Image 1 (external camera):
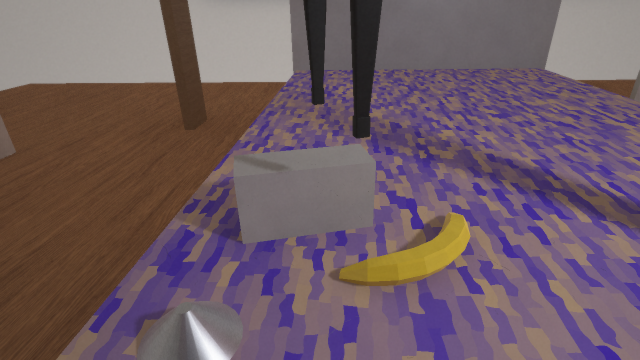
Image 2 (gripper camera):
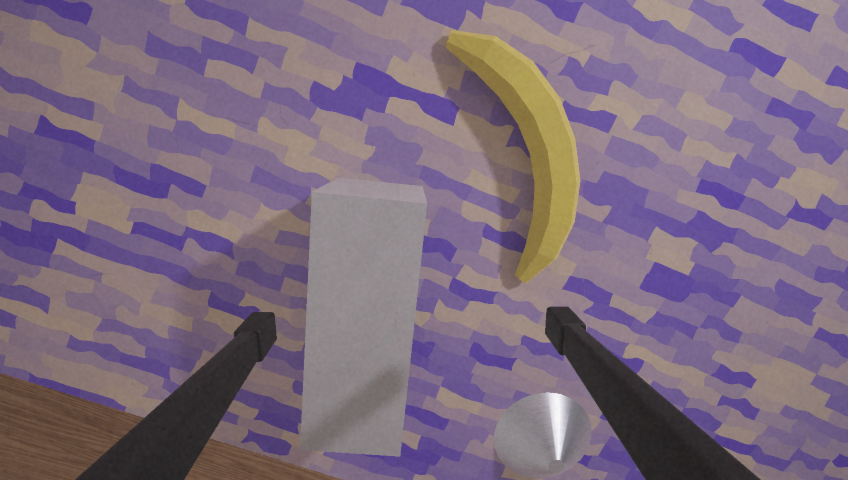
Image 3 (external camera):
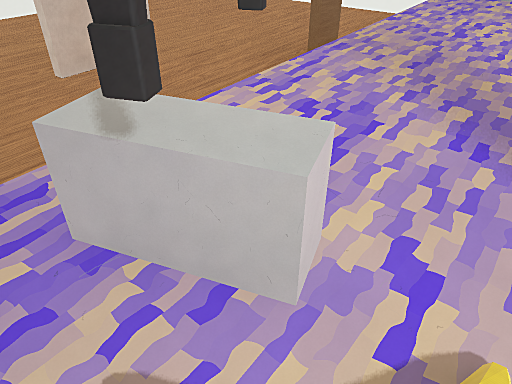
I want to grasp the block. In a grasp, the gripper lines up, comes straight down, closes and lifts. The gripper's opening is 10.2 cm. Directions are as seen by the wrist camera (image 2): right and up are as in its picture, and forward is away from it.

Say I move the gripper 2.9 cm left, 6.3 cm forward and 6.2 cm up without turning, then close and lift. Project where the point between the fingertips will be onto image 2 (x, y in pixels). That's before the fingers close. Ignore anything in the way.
(360, 181)

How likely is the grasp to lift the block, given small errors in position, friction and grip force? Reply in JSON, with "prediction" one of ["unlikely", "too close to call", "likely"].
{"prediction": "unlikely"}

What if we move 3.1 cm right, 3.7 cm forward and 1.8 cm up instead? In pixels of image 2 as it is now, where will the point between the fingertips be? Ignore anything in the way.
(481, 270)

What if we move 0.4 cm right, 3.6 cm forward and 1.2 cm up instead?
(422, 282)

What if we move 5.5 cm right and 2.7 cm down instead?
(556, 394)

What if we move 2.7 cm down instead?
(412, 395)

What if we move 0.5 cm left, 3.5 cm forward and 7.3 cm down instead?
(403, 467)

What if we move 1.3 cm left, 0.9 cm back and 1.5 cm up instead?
(376, 285)

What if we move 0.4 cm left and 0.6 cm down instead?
(401, 340)

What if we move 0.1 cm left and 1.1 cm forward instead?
(410, 318)
